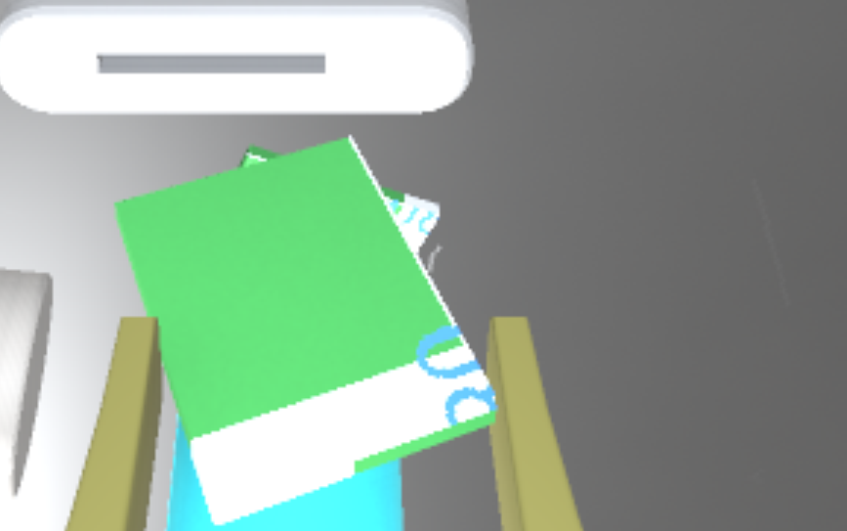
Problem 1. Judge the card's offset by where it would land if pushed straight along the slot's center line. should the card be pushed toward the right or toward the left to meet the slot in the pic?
toward the left
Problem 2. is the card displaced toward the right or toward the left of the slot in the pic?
toward the right
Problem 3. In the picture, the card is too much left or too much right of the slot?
Too much right
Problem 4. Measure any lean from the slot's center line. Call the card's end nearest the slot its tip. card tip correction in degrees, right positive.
21
